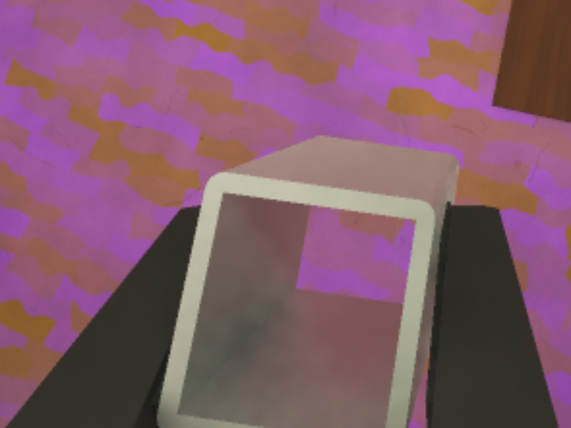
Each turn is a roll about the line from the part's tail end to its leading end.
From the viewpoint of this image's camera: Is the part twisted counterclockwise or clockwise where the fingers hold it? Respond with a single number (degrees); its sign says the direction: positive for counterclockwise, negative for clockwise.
-7.5
